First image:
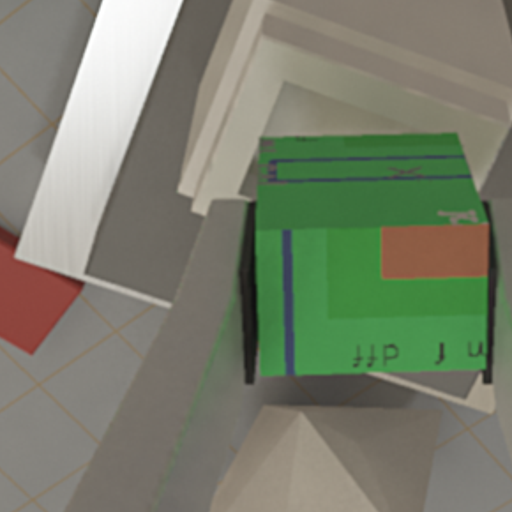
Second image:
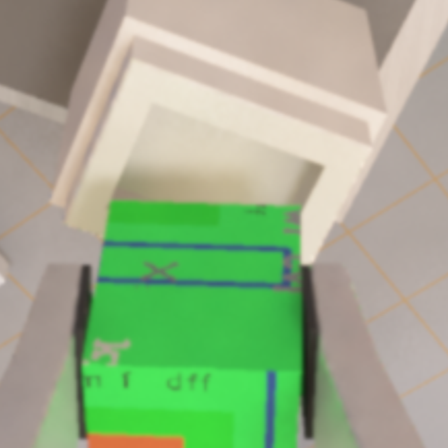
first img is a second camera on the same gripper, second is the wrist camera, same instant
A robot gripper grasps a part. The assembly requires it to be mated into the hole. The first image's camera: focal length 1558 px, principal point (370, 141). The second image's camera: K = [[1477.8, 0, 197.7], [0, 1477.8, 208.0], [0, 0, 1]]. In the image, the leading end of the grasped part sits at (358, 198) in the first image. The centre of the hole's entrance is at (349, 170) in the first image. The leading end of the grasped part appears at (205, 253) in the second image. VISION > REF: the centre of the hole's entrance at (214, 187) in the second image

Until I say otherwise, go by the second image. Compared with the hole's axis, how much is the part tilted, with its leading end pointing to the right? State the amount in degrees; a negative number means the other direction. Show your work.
Leading end at (205, 253)
30 mm back along its center line: (191, 420)
If it were straight, that would be at (202, 396)
The difference has a component of 10.6 px to the left
At about 8.84 px/mm, that's 10.6 / 8.84 = 1.2 mm
Its back end leans asin(1.2 / 30) = 2° that way, so its leading end points to the right
Answer: 2
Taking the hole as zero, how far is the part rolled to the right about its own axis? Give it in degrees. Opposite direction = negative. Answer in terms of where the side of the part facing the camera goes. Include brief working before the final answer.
Across its leading end, its midline runs from (112, 250) to (298, 256)
Matched to the hole, that would run from (118, 223) to (290, 283)
So it's rolled about 22° to the left
Answer: -22
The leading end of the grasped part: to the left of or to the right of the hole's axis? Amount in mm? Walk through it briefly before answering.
Leading end at (205, 253), hole at (214, 187)
Gap along the axis ≈ 12.9 mm
Pushed straight in, it lands at (206, 203)
Its miss has a component of 8.0 px to the left
Scale that way ≈ 7.3 px/mm
Offset = 8.0 / 7.3 = 1.1 mm
Answer: left, 1.1 mm
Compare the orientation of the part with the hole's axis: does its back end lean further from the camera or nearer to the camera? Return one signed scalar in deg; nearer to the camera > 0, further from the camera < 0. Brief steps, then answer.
If it were straight, the part would be seen about 32° from end-on
It's seen about 39° from end-on
Its back end leans 39 - 32 = 7° further from the camera, so its leading end points nearer to the camera
Answer: -7
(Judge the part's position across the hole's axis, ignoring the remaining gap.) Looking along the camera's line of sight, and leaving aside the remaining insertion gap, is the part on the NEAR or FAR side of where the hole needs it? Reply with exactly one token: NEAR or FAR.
FAR
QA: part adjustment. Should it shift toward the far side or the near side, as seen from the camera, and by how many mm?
Near side, 2.5 mm
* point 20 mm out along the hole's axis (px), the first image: (350, 244)
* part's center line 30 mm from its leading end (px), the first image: (372, 300)
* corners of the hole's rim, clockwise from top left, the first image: (283, 80), (464, 145), (412, 254), (236, 194)
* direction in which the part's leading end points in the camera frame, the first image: [-0.06, -0.32, 0.94]
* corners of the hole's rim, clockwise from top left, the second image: (152, 102), (325, 165), (273, 267), (105, 208)
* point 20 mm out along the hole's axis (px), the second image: (213, 267)
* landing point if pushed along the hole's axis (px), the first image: (358, 152)
